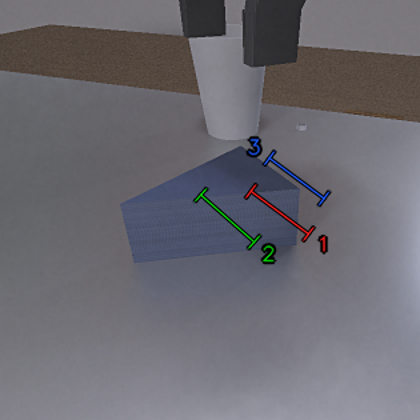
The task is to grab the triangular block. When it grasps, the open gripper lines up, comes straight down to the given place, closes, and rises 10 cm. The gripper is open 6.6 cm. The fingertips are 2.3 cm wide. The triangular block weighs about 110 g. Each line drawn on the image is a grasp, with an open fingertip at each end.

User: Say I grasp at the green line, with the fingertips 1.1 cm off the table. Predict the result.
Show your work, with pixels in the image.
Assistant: Open fingertips: [200, 195] and [254, 242]
Way in: clear.
The fingers overlap it by 2.9 cm from their tips.
Width at the pads: 5.4 cm
Once gripped, the pads press on it about 20° from head-on.
Weight: about 110 g
Center of mass: [225, 205], 0.1 cm horizontally from the middle of where it's gripped
The pads can hold that.
Answer: It's held firmly, and lifts cleanly.
